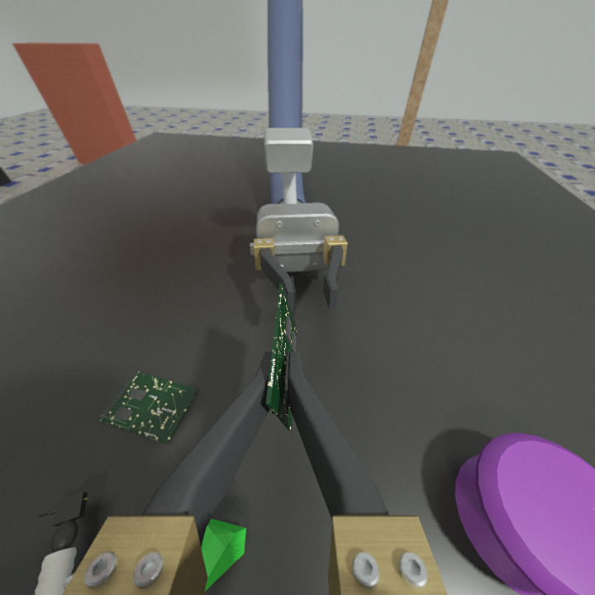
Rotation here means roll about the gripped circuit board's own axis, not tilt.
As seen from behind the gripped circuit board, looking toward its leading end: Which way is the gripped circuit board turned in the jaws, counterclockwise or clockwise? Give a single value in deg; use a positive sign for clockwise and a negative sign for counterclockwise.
-10

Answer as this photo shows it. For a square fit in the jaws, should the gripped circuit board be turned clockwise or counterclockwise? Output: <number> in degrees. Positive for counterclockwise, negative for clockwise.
-10
